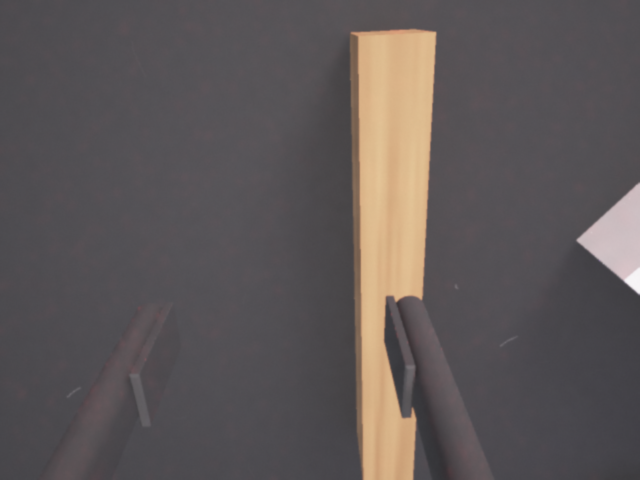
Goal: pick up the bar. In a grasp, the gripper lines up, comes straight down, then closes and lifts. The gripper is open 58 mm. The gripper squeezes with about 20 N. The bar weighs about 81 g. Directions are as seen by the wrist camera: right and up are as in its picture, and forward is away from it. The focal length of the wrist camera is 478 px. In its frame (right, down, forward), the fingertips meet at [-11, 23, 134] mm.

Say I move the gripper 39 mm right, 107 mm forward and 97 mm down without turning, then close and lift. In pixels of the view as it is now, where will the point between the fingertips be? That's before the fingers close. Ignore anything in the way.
[375, 476]

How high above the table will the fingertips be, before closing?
14 mm

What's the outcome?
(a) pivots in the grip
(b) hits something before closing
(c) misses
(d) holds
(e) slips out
c

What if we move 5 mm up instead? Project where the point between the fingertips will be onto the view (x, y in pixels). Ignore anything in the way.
[281, 302]

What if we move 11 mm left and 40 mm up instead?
[240, 179]

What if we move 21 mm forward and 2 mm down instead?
[286, 316]

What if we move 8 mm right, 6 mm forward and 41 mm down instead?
[308, 458]

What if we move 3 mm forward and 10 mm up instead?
[283, 285]
